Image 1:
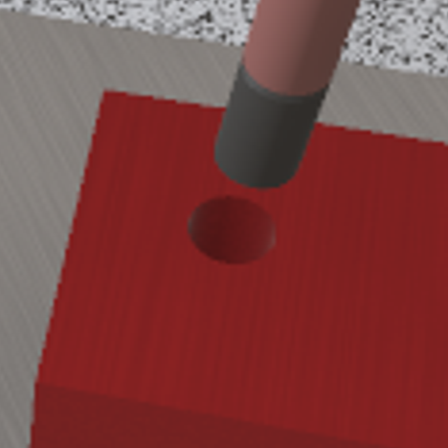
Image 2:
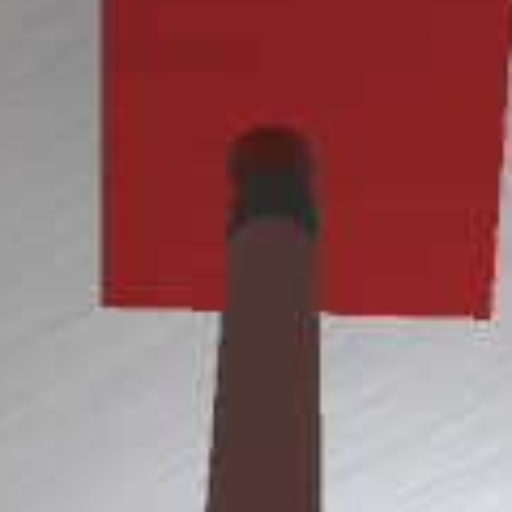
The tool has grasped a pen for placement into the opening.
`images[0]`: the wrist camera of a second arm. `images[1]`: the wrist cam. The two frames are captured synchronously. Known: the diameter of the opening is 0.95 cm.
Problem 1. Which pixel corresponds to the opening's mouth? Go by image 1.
(232, 229)
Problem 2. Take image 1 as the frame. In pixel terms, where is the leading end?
(254, 162)
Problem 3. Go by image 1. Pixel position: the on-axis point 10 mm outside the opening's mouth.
(246, 166)
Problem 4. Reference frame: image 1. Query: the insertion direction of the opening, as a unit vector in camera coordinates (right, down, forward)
[0.01, 0.54, 0.84]
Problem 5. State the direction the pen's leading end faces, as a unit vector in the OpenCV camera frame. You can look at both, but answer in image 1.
[-0.05, 0.54, 0.84]
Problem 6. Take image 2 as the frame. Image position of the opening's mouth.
(269, 167)
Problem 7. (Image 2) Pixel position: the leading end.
(272, 206)
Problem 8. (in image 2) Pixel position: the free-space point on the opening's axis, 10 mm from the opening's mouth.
(269, 207)
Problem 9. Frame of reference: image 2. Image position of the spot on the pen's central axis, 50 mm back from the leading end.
(266, 431)
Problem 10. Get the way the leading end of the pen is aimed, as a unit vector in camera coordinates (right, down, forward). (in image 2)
[0.00, -0.31, 0.95]
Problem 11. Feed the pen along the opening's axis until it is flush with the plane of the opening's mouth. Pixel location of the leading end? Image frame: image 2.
(273, 161)
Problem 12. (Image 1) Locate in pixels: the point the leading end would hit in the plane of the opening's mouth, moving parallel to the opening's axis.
(237, 232)
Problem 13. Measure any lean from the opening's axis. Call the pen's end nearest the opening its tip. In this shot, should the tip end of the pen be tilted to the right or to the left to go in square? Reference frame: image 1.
It should be tilted to the right.
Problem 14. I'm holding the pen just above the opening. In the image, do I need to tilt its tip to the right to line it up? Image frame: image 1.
Yes
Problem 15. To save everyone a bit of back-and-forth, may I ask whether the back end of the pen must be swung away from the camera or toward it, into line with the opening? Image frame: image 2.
Away
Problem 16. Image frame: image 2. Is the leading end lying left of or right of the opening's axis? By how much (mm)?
right, 0.3 mm
